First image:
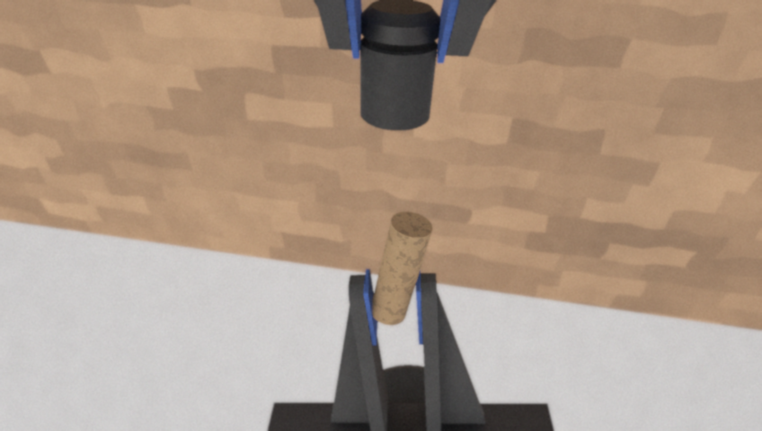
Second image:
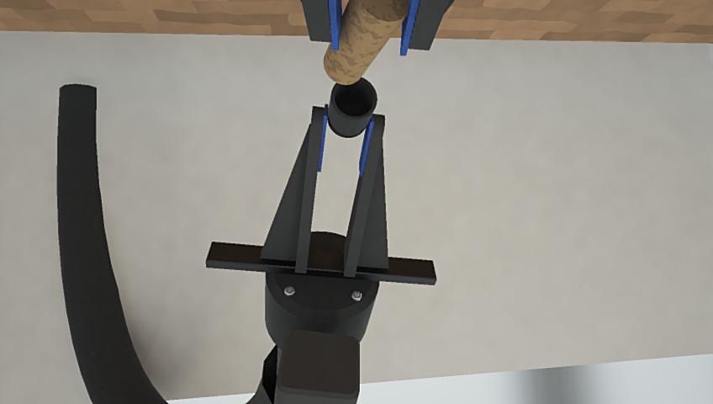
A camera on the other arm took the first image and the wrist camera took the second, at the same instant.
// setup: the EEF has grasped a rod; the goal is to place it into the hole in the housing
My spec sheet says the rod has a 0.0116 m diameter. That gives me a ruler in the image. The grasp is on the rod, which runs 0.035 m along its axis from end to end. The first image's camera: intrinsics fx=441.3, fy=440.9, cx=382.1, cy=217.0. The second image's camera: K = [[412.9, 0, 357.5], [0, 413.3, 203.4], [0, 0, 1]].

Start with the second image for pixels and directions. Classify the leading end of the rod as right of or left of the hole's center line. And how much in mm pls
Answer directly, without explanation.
Left, 5.8 mm
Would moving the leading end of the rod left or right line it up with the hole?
Right
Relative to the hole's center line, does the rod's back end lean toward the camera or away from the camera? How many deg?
Toward, 1°
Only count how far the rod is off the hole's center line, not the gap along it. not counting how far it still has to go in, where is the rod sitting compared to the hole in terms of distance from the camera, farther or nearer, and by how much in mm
nearer, 4.3 mm
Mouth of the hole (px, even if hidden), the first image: [394, 115]
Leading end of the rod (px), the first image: [411, 224]
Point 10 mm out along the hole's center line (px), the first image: [392, 152]
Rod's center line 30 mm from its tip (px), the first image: [391, 299]
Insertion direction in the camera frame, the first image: [0.04, -0.78, -0.62]
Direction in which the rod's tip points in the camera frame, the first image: [0.17, -0.80, -0.58]
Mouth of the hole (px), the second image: [354, 97]
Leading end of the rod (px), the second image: [344, 64]
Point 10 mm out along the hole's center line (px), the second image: [358, 85]
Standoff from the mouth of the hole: 30.2 mm
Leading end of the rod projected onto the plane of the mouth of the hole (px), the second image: [335, 104]
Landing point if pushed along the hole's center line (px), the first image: [422, 123]
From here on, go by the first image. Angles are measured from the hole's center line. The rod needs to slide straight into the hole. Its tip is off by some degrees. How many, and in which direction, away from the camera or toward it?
3 degrees, away from the camera.
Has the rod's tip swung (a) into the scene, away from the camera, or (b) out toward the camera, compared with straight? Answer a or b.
a
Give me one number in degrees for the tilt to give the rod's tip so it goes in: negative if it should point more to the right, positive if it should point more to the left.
+8°
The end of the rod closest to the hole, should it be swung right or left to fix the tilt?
It should be swung left.
